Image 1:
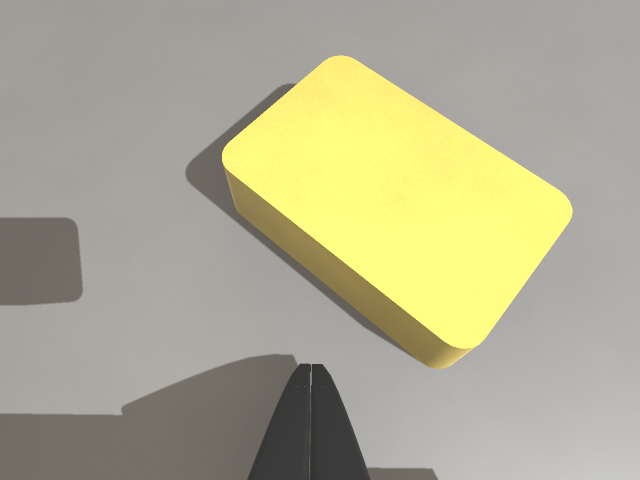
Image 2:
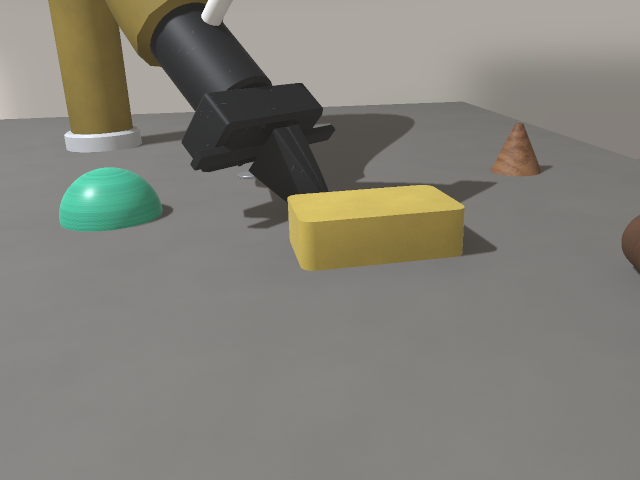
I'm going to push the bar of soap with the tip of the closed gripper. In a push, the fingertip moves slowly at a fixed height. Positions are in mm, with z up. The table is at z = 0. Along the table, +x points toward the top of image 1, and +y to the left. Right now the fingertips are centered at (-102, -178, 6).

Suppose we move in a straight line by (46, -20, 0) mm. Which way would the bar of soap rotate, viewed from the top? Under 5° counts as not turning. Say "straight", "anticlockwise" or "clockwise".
straight

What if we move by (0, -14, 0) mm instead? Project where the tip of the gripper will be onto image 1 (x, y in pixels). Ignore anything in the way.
(361, 387)

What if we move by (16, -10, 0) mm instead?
(345, 331)
